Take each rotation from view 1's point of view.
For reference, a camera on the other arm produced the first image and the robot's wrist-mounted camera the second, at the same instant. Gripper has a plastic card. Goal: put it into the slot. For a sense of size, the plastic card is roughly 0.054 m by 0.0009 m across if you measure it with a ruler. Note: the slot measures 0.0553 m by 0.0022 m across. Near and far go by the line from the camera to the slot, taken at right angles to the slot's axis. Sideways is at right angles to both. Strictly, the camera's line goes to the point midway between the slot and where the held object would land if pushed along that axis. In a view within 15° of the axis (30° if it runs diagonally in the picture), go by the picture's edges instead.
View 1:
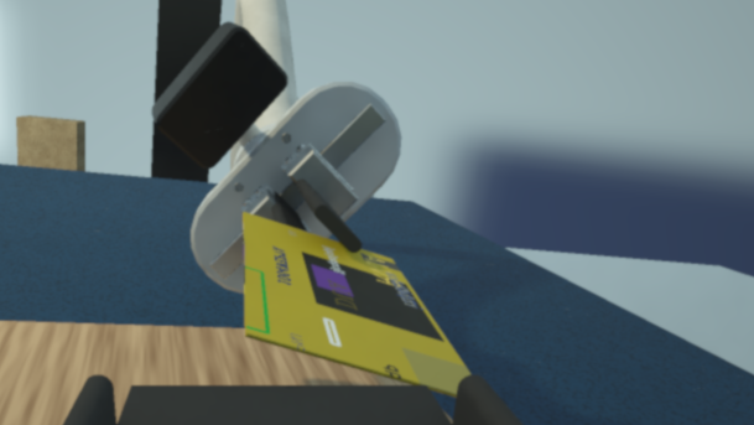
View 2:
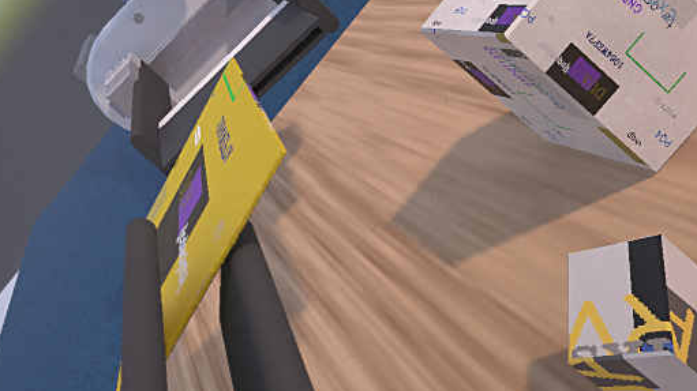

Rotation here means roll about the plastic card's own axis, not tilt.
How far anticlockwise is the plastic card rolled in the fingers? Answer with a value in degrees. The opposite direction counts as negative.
+26
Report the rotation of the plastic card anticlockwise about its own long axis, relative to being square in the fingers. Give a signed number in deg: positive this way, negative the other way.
+26
